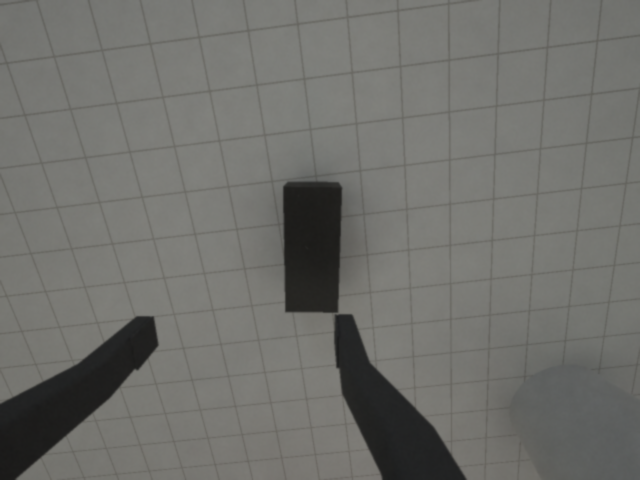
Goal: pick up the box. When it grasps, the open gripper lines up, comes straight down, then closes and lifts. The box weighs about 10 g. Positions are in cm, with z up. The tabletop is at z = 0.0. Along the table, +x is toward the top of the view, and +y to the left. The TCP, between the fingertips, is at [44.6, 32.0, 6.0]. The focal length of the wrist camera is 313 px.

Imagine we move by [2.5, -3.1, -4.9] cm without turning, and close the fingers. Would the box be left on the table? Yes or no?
No

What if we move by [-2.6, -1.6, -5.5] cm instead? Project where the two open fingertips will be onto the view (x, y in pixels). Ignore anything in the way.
[239, 318] and [356, 317]

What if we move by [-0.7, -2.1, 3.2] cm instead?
[177, 414] and [413, 411]

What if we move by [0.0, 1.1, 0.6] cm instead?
[116, 340] and [304, 339]

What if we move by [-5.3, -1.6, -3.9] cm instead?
[235, 377] and [358, 376]
